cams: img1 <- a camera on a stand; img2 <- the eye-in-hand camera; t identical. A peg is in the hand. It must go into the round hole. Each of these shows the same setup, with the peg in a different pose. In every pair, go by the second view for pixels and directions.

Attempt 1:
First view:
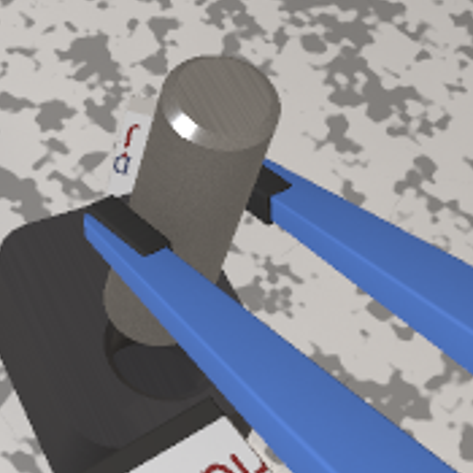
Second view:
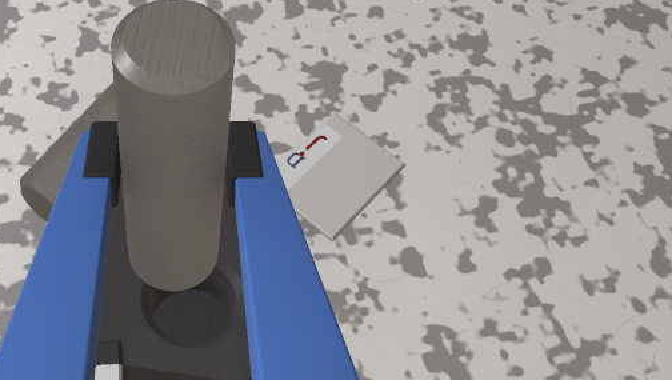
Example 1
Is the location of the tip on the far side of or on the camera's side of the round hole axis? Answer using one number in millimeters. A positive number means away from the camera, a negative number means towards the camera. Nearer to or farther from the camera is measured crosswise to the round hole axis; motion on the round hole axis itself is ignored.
2.2
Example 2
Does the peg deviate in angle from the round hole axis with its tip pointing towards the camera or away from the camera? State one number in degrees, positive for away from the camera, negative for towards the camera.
0
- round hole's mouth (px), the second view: (193, 297)
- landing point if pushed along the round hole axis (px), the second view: (173, 288)

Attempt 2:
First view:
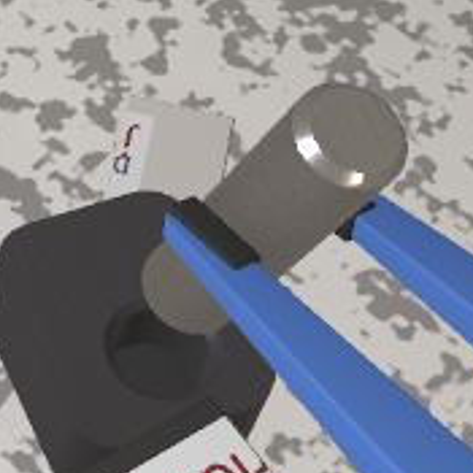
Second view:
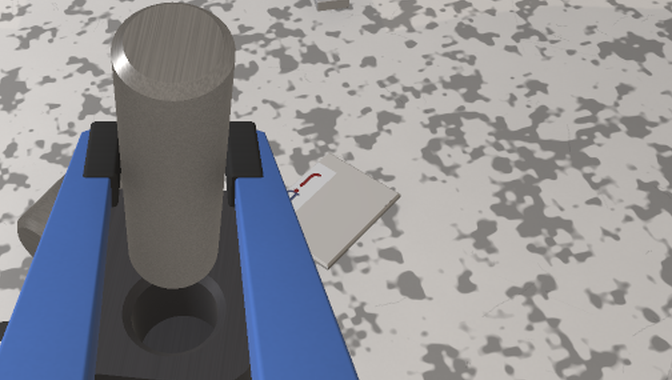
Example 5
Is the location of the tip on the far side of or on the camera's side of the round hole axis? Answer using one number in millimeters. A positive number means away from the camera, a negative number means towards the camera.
0.7
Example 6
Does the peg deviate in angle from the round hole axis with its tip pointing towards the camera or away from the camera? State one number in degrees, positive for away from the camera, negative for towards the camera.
12
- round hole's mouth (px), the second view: (173, 309)
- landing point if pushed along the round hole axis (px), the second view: (182, 305)
